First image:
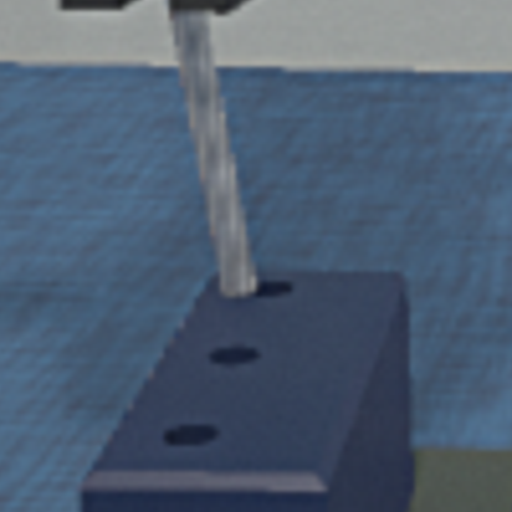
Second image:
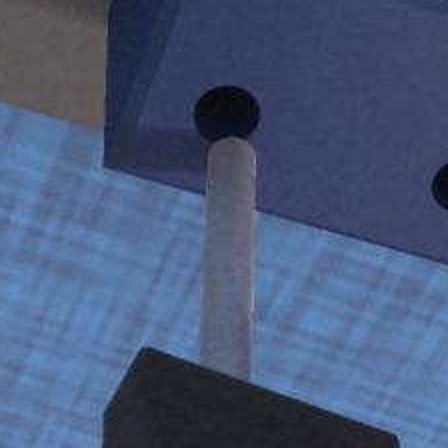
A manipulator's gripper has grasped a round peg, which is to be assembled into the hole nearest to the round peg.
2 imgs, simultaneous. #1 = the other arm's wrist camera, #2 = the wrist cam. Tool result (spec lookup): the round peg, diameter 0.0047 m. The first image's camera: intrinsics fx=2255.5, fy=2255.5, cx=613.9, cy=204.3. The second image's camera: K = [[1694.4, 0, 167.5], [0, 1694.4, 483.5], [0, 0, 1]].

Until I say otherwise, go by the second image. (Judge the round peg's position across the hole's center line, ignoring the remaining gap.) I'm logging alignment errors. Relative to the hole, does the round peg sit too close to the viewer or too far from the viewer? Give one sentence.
It sits too far from the viewer.
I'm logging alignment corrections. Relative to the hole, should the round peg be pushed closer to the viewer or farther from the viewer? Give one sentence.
It should be pushed closer to the viewer.
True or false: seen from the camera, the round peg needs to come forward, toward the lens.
True
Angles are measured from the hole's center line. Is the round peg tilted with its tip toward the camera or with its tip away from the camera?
It's tilted 6° with its tip toward the camera.
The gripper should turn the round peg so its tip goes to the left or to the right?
So the tip goes to the left.
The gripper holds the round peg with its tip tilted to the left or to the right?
The tip is tilted to the right.
